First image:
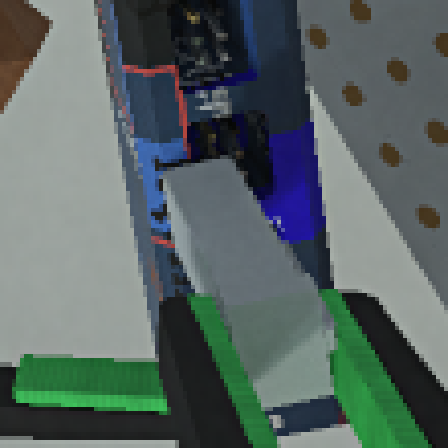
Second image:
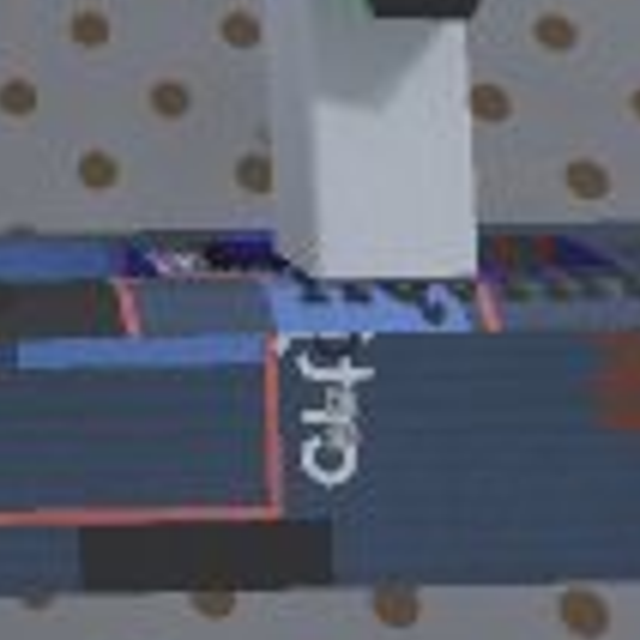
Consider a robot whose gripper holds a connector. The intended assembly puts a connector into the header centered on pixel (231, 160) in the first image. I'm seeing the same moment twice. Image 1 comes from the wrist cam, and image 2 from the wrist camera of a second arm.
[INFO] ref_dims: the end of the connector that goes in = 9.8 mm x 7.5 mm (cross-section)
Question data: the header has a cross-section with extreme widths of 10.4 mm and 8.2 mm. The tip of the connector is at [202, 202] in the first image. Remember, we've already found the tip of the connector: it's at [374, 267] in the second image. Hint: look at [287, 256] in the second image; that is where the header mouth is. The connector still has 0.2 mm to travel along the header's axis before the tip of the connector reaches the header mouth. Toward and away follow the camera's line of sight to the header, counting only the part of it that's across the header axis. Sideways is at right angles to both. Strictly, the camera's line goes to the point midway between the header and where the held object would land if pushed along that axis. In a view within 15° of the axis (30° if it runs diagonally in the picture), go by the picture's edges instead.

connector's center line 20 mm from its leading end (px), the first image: [269, 330]
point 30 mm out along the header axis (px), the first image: [342, 360]
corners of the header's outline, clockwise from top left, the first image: [185, 124], [264, 108], [276, 196], [199, 211]
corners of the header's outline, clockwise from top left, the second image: [184, 242], [348, 239], [397, 272], [222, 276]
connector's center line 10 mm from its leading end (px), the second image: [365, 96]
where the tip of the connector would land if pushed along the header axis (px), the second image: [374, 270]
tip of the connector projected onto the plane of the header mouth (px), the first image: [202, 201]
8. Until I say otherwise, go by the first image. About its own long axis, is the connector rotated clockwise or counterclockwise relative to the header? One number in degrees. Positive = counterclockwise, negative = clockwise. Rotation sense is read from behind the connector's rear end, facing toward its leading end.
1.1
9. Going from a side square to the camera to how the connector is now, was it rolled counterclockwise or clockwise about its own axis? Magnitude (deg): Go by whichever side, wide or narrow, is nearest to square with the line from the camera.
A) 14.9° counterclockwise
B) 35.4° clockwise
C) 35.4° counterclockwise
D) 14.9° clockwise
D
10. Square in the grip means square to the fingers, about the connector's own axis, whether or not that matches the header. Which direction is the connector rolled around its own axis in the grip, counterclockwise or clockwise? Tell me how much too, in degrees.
counterclockwise, 11.9°
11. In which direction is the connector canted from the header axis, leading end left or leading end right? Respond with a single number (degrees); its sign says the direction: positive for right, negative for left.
-0.9
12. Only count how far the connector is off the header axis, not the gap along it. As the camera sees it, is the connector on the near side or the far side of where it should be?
the far side
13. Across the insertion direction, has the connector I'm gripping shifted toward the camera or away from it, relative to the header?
It has shifted away from the camera.
